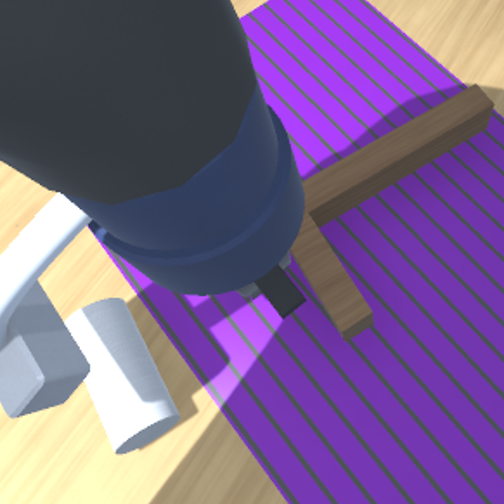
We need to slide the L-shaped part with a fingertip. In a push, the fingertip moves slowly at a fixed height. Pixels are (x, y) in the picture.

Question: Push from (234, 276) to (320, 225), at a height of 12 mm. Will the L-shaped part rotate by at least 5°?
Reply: No

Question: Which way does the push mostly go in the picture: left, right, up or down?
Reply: right
